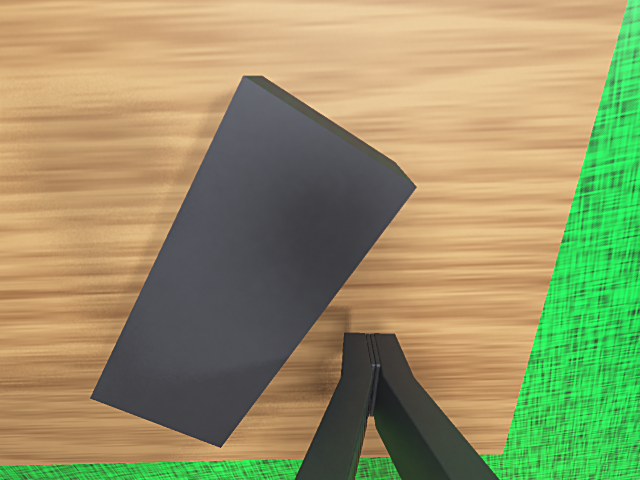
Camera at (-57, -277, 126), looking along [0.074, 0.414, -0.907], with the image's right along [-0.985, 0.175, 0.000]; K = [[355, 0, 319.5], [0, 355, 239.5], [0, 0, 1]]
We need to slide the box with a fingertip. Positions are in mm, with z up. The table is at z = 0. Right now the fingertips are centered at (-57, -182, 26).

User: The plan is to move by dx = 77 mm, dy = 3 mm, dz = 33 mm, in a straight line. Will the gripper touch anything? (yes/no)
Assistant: no

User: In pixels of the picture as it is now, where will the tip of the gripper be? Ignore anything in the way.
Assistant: (125, 479)

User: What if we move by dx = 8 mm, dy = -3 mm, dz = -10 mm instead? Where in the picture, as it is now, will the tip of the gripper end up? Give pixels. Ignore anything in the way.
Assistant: (341, 337)

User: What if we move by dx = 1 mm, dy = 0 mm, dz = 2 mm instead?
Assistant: (364, 362)

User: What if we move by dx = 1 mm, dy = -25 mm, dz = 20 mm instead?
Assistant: (361, 342)

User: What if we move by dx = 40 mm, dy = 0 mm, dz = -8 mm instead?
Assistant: (264, 357)
